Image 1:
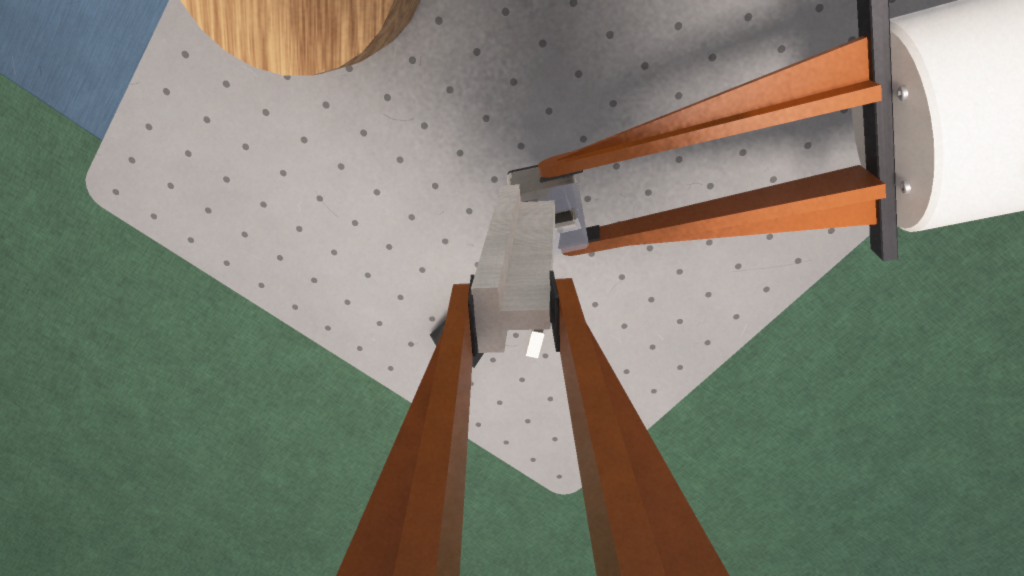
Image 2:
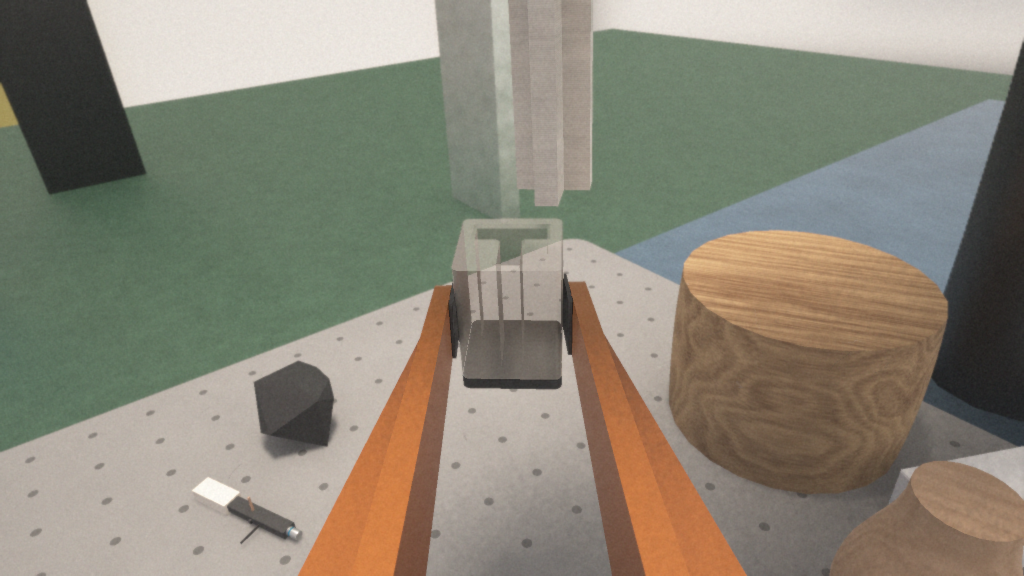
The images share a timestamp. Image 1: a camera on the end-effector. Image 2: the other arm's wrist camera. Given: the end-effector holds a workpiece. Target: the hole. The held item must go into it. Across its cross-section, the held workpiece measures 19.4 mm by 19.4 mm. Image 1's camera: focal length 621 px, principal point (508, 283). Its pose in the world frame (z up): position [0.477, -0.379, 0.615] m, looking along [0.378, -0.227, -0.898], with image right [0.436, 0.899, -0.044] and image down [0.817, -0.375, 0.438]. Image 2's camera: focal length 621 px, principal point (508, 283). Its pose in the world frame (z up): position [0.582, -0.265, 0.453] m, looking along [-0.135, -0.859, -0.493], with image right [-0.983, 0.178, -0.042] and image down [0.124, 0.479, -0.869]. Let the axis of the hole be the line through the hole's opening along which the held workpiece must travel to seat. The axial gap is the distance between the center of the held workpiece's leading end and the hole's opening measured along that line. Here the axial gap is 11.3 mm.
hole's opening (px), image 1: (549, 222)
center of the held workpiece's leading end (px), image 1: (528, 209)
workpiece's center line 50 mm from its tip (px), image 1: (520, 266)
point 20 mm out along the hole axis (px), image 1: (553, 240)
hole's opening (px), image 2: (509, 242)
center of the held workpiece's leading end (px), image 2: (551, 193)
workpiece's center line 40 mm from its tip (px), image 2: (547, 29)
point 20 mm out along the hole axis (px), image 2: (507, 172)
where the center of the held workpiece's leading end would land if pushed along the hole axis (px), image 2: (551, 230)
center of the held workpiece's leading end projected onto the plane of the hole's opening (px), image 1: (527, 200)

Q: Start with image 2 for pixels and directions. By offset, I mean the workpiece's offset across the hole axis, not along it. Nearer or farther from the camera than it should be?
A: farther

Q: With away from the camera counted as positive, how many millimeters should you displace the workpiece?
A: -6.1 mm

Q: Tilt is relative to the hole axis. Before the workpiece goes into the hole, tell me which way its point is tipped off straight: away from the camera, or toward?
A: Toward

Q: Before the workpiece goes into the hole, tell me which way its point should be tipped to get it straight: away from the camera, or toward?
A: Away

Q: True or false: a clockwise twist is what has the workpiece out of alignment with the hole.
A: True

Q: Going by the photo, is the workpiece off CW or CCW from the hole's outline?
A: It's off 8° CW.

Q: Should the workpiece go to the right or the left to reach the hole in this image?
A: The left

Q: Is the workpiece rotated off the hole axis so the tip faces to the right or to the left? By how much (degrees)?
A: right, 1 degree

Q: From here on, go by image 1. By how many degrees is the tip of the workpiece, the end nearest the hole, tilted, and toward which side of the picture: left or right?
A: 6° to the right

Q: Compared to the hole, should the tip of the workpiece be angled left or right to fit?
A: Left.

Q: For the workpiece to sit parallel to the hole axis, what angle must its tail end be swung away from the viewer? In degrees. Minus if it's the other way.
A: -1

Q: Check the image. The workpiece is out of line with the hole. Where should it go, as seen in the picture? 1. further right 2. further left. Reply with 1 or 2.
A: 1

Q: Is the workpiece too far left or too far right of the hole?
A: left
